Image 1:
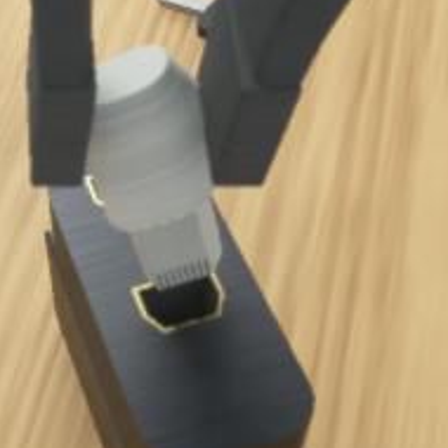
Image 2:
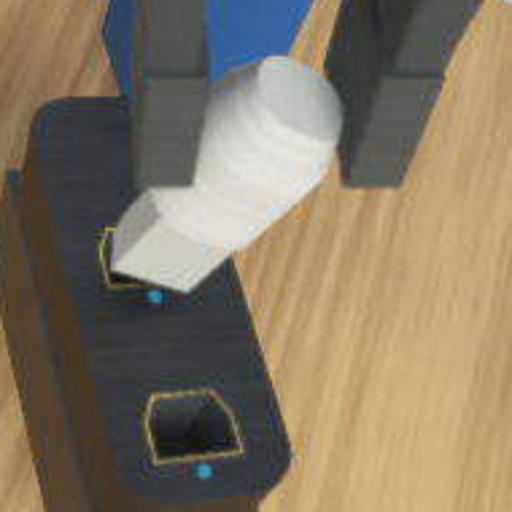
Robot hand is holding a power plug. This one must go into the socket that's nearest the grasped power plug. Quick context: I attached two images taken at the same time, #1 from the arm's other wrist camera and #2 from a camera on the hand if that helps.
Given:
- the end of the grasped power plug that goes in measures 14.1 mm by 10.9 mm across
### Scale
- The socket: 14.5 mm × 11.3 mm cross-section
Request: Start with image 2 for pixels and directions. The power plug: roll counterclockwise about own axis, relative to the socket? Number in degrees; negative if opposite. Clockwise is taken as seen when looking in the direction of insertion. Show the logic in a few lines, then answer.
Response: Across its tip, its midline runs from [112, 240] to [186, 263]
Matched to the socket, that would run from [112, 248] to [185, 255]
So it's rolled about 13° clockwise
Answer: -13
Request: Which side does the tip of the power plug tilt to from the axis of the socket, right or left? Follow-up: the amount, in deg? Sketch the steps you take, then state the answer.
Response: Tip at [149, 252]
30 mm back along its center line: [260, 140]
If it were straight, that would be at [208, 110]
The difference has a component of 59.7 px right
At about 7.3 px/mm, that's 59.7 / 7.3 = 8.2 mm
Its rear end leans asin(8.2 / 30) = 16° that way, so its tip points left
Answer: left, 16°
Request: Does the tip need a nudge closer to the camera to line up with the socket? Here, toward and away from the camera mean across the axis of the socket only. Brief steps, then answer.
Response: Image 2: tip at [149, 252], socket at [143, 255]
Image 1: tip at [183, 262], socket at [181, 300]
Let g be the gap along the axis, d the offset away from image 2's camera, and s the offset to the right in image 2
s ≈ 0.8 mm
In image 2 it looks 0.9 mm out along the axis: 0.65 g + 0.76 d = 0.9
In image 1 it looks 6.9 mm out along the axis: 0.66 g - 0.74 d + 0.14 s = 6.9
Solving: g = 5.9 mm, d = -3.9 mm
Answer: no
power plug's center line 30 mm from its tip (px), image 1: [138, 124]
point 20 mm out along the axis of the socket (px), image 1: [185, 219]
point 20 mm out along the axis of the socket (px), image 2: [176, 172]
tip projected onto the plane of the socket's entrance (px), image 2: [140, 274]
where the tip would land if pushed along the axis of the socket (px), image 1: [181, 284]
